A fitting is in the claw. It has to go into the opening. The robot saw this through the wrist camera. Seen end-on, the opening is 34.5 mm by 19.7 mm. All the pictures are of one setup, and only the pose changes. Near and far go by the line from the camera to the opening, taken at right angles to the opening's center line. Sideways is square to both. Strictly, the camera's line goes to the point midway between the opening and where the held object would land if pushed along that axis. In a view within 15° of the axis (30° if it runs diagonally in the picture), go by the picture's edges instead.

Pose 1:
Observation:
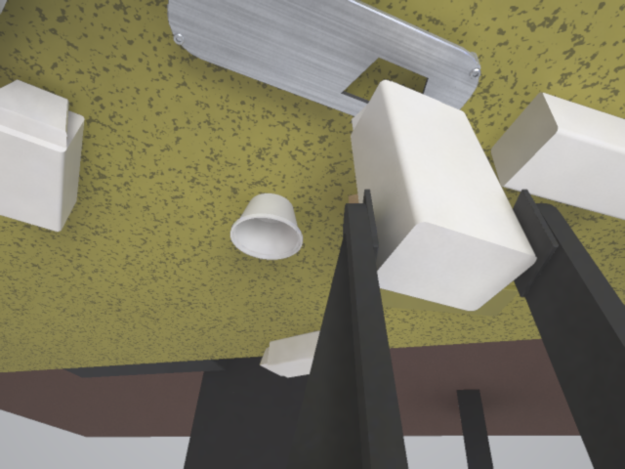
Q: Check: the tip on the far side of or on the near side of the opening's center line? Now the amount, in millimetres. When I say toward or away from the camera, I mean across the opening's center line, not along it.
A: Far side, 2.2 mm
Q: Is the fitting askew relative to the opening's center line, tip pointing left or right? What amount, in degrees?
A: Left, 5 deg
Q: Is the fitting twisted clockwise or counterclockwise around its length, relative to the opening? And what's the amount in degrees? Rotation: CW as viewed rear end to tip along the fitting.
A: Clockwise, 1 deg
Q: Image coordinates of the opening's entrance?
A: (390, 88)
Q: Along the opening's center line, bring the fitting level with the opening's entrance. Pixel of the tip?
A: (399, 91)
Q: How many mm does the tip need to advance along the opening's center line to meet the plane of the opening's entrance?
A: 12.6 mm

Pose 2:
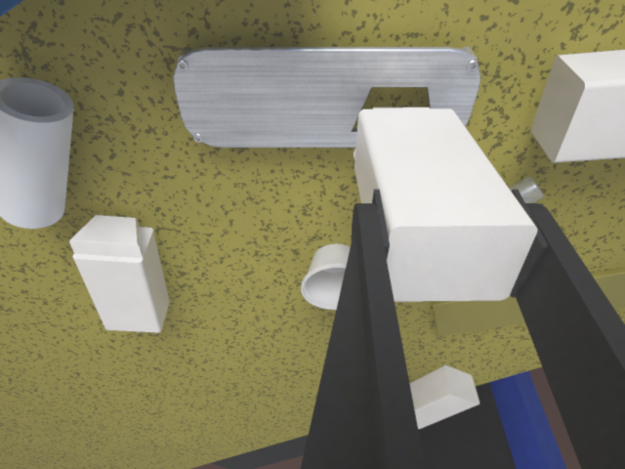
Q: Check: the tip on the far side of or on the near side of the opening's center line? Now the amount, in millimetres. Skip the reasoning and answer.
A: Far side, 2.9 mm
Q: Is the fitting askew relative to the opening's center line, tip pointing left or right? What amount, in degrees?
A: Left, 3 deg
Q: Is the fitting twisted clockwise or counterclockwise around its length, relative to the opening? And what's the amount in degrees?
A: 0 deg
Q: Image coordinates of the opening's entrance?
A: (395, 110)
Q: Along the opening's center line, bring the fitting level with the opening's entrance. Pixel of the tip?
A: (393, 117)
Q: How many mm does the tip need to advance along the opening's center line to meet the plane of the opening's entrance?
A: 9.2 mm

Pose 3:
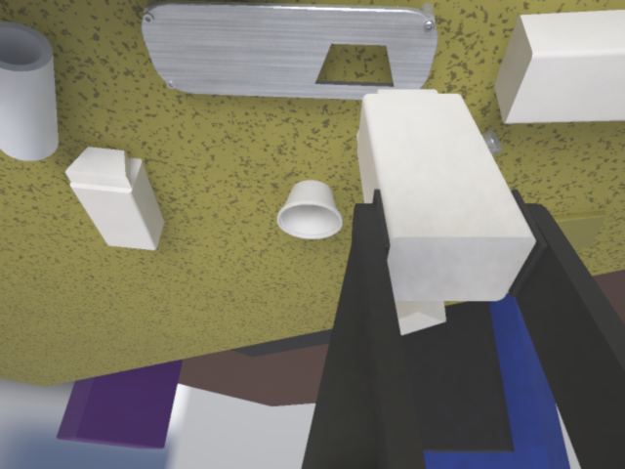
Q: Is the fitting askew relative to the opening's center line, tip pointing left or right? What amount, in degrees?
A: Left, 6 deg
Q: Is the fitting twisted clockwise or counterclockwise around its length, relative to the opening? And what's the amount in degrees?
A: 0 deg
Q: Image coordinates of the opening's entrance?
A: (356, 65)
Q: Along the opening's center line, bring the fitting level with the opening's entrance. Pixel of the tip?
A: (398, 66)
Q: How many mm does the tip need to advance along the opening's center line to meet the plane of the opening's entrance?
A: 26.7 mm

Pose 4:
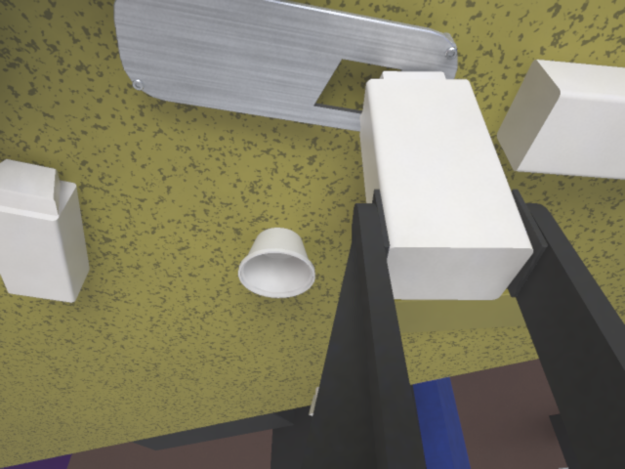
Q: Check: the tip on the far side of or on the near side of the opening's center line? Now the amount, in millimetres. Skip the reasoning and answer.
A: Far side, 6.2 mm
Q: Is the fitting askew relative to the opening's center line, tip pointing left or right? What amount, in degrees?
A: Right, 2 deg
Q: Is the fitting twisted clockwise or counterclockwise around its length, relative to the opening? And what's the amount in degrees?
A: Counterclockwise, 10 deg
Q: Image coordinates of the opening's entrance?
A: (364, 89)
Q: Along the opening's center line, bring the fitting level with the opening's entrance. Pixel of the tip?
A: (407, 92)
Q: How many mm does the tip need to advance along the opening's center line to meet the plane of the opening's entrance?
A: 1.1 mm

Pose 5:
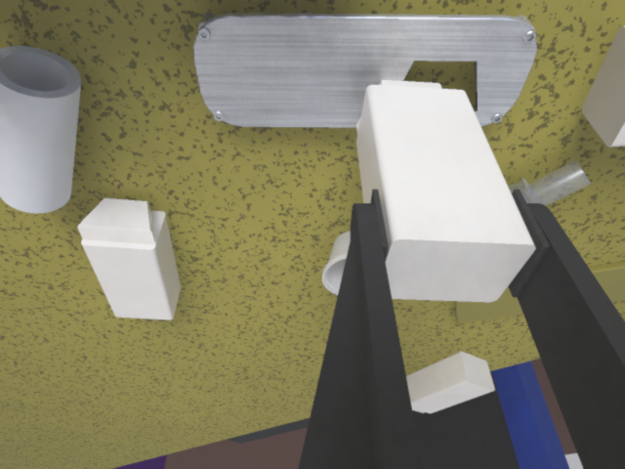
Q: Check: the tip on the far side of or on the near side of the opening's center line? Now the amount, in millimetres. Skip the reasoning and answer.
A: Far side, 0.9 mm
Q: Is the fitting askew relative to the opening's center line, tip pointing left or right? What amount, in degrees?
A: 0 deg
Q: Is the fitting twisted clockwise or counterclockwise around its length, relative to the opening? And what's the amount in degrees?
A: Clockwise, 3 deg
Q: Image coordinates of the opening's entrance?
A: (438, 87)
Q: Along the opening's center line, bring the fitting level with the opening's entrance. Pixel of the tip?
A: (404, 103)
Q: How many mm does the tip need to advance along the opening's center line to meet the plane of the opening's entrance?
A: 0.1 mm

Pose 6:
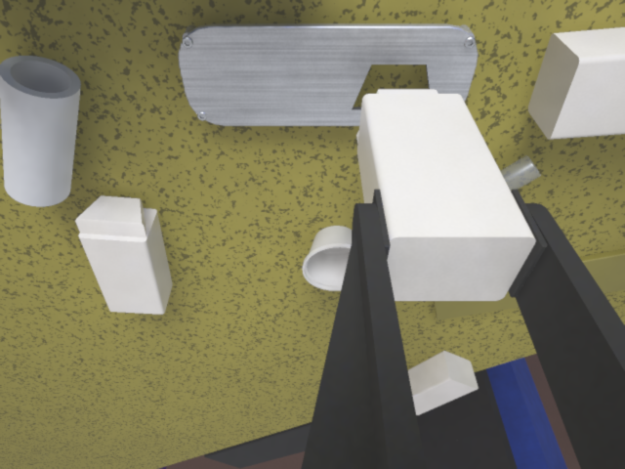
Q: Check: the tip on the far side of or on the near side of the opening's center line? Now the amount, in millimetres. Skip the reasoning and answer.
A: 0.0 mm
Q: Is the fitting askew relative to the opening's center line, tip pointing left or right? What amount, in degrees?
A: 0 deg
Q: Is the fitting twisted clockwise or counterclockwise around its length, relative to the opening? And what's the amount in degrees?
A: 0 deg
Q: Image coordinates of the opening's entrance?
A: (395, 88)
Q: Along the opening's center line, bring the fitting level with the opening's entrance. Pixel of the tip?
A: (395, 88)
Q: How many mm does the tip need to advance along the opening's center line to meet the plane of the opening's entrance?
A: 18.7 mm

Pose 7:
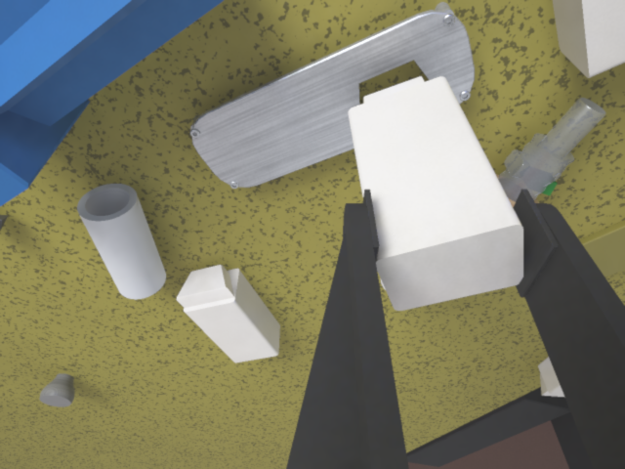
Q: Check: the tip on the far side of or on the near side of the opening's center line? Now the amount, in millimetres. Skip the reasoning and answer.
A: Near side, 0.4 mm
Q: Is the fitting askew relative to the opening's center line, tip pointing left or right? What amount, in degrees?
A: Left, 1 deg
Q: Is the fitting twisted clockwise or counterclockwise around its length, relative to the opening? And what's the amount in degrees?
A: Clockwise, 4 deg
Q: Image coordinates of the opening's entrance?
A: (393, 93)
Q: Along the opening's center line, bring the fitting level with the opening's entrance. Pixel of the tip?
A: (393, 93)
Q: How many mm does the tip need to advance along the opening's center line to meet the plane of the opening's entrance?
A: 11.0 mm

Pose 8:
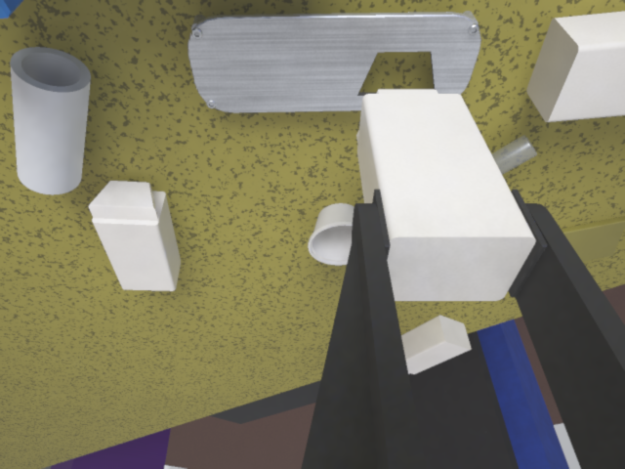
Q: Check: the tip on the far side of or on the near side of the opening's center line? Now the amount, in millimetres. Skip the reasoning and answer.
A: Near side, 2.1 mm
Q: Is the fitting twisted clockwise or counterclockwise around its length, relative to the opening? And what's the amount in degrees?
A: 0 deg
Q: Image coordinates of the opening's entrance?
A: (400, 74)
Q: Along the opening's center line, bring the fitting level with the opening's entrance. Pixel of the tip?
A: (391, 73)
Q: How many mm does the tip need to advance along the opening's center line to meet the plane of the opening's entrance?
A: 27.2 mm
